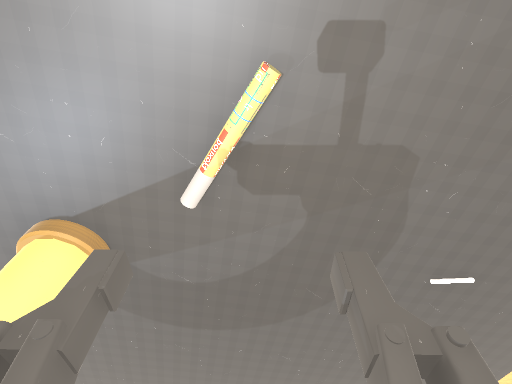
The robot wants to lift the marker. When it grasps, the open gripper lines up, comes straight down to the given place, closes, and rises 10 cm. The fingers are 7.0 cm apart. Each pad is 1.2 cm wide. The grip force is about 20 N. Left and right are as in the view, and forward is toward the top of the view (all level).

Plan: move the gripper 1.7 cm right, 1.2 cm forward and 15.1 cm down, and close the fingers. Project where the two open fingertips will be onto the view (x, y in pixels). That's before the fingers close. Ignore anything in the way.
(224, 100) and (315, 101)

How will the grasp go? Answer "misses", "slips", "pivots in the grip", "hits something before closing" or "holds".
holds

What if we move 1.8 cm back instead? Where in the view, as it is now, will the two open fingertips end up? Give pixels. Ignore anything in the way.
(141, 294) and (324, 296)

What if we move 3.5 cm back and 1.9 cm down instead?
(164, 282) and (312, 284)

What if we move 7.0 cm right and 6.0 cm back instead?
(312, 353) and (464, 356)
